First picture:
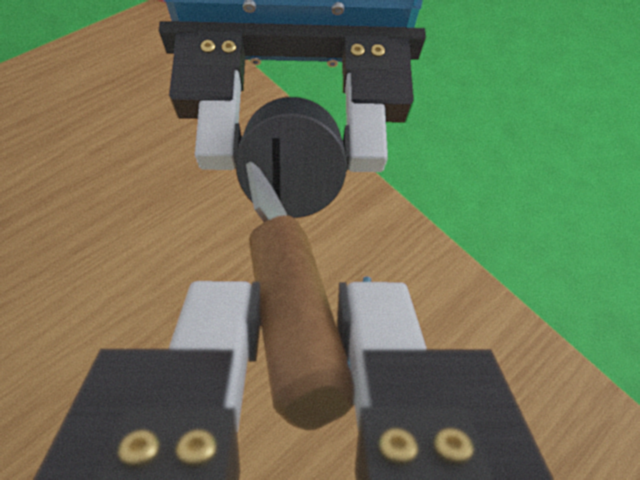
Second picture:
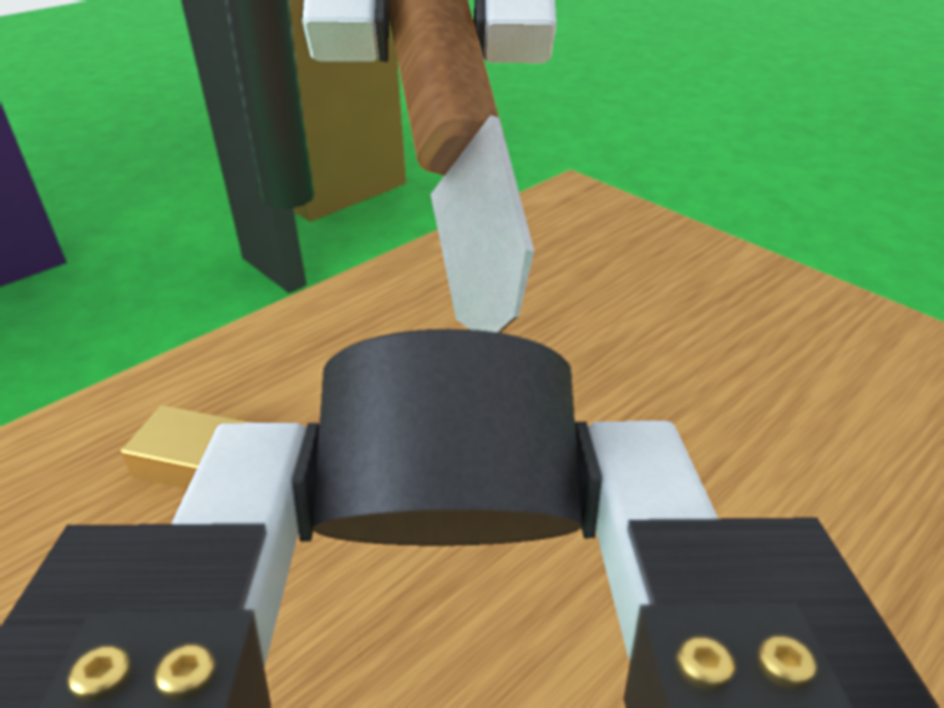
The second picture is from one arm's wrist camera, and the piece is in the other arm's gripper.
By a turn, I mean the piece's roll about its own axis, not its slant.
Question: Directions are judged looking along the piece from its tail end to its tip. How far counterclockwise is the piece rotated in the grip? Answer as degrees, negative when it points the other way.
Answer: +29

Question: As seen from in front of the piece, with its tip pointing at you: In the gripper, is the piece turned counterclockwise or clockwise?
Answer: clockwise

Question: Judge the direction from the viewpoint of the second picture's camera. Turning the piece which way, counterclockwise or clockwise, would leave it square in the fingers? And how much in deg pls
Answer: 29° counterclockwise

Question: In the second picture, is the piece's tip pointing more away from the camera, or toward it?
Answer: toward

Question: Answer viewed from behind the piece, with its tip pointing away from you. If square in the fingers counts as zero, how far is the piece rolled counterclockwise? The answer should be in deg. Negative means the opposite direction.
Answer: +29
